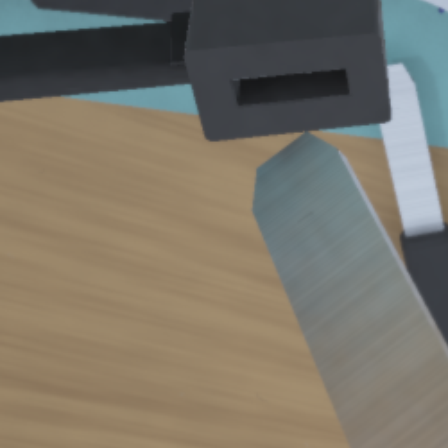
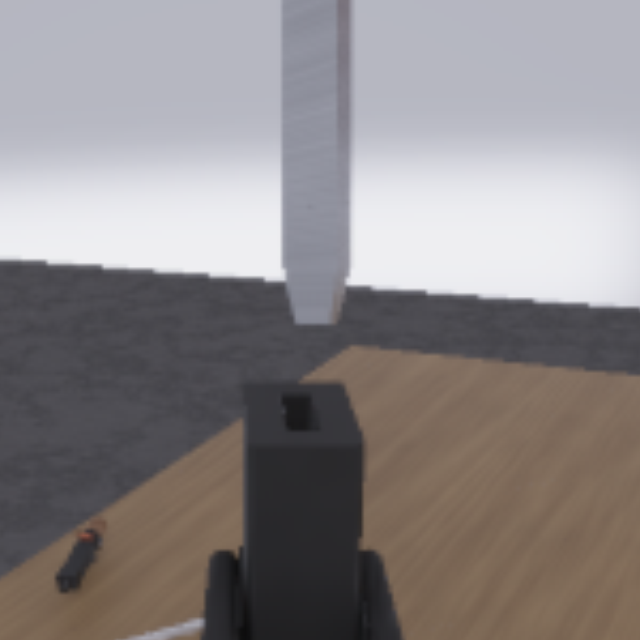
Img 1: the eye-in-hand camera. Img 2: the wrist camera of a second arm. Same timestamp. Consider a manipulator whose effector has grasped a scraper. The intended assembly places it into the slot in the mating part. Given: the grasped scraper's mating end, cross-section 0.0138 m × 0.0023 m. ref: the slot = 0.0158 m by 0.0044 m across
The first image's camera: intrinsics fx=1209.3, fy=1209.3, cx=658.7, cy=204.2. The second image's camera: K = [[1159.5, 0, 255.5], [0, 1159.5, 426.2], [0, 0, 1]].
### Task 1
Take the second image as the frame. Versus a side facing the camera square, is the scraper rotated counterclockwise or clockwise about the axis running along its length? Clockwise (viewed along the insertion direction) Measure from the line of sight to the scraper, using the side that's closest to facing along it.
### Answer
counterclockwise

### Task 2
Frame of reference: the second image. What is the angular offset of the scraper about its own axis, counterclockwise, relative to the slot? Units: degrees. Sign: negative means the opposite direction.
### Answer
+28

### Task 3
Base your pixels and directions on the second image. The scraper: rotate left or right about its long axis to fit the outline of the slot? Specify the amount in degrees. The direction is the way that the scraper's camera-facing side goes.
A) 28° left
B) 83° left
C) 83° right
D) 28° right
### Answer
A

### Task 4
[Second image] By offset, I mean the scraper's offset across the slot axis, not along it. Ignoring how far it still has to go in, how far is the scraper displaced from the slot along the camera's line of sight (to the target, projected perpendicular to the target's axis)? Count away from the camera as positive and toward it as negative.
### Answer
-1.0 mm

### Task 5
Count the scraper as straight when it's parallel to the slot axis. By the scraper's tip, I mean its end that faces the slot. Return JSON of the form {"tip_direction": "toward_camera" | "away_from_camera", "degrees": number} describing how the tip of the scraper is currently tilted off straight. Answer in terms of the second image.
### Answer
{"tip_direction": "toward_camera", "degrees": 15}

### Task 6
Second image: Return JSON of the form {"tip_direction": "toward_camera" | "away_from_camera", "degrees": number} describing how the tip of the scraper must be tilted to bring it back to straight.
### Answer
{"tip_direction": "away_from_camera", "degrees": 15}
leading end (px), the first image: (284, 152)
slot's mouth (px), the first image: (291, 88)
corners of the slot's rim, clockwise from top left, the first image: (231, 81), (345, 69), (349, 95), (237, 106)
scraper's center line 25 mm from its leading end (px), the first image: (335, 259)
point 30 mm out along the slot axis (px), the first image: (289, 216)
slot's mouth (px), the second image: (299, 411)
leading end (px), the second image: (316, 325)
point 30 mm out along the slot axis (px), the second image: (303, 198)
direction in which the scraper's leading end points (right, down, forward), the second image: [0.01, 1.00, 0.09]
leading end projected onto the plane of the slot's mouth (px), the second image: (314, 413)
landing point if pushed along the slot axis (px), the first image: (285, 100)
